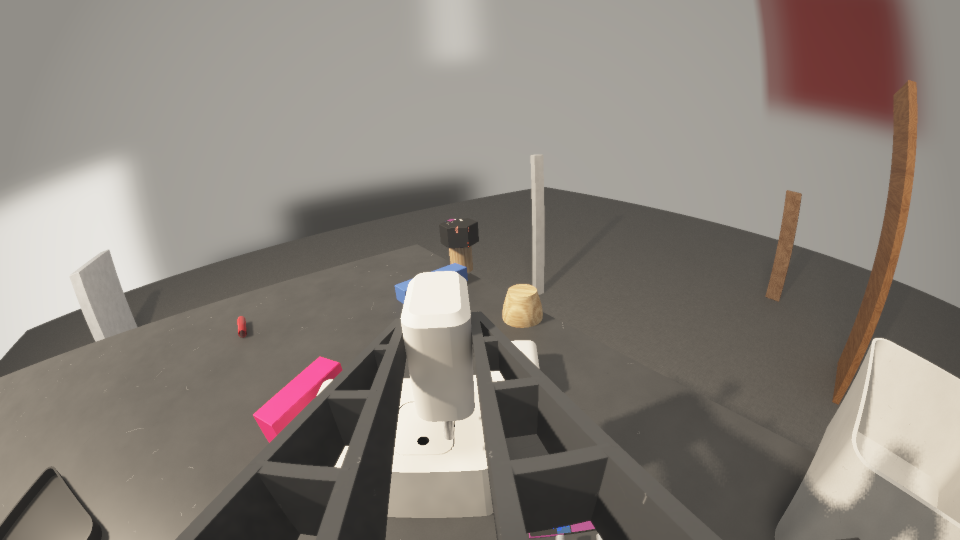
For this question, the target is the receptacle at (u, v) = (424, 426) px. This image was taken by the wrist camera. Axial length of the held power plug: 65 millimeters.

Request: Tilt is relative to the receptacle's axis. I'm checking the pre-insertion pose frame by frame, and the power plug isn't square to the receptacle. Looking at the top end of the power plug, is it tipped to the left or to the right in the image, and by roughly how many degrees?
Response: To the right, about 2°

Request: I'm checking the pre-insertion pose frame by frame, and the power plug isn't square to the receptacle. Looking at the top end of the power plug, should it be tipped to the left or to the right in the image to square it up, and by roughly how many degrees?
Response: To the left, about 2°

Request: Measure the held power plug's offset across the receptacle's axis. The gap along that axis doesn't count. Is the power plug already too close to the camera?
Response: Yes

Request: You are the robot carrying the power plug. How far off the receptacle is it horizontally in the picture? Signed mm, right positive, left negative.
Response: +11.6 mm

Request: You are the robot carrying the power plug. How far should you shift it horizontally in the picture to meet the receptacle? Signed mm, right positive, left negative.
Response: -11.6 mm
